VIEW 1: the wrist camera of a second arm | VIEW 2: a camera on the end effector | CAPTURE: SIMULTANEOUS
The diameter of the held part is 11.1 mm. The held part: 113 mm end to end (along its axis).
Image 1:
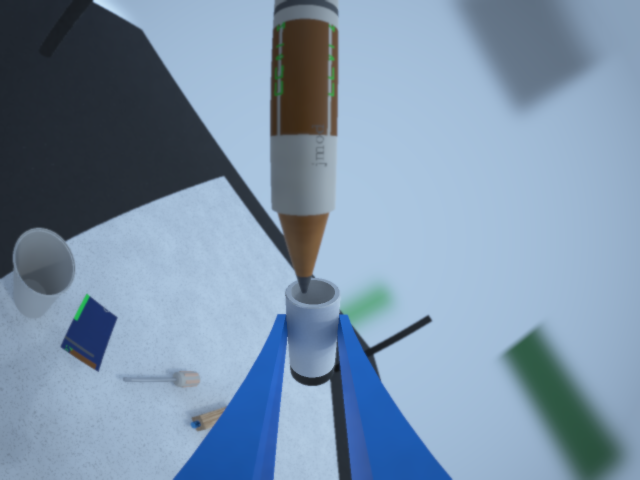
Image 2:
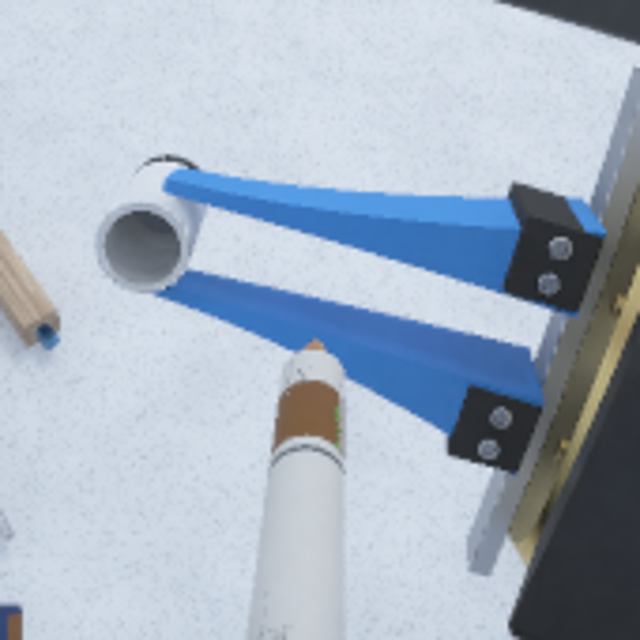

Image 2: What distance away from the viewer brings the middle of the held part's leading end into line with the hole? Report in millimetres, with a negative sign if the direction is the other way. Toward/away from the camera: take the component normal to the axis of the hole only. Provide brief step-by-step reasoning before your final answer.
Image 2: leading end at (315, 340), hole at (142, 248)
Image 1: leading end at (304, 292), hole at (312, 291)
Let g be the gap along the axis, d the offset away from image 2's camera, and s the offset to the right in image 2
s ≈ 37.7 mm
In image 2 it looks 1.0 mm out along the axis: 0.34 g + 0.91 d - 0.25 s = 1.0
In image 1 it looks -0.2 mm out along the axis: 0.83 g - 0.01 d - 0.56 s = -0.2
Solving: g = 25.2 mm, d = 2.0 mm
Final answer: -2.0
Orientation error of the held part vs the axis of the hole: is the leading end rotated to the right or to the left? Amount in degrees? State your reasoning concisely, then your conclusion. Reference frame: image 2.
Leading end at (315, 340)
50 mm back along its center line: (306, 475)
If it were straight, that would be at (320, 475)
The difference has a component of 13.2 px to the left
At about 6.89 px/mm, that's 13.2 / 6.89 = 1.9 mm
Its tail end leans asin(1.9 / 50) = 2° that way, so its leading end points to the right
Final answer: Right, 2°
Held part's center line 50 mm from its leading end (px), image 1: (305, 23)
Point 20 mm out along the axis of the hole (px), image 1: (313, 241)
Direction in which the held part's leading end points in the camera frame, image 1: [-0.01, 0.94, 0.35]
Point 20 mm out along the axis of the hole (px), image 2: (126, 279)
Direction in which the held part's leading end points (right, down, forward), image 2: [0.04, -0.42, 0.91]
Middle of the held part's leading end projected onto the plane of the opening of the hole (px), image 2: (313, 294)
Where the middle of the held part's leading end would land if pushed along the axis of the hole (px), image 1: (305, 371)
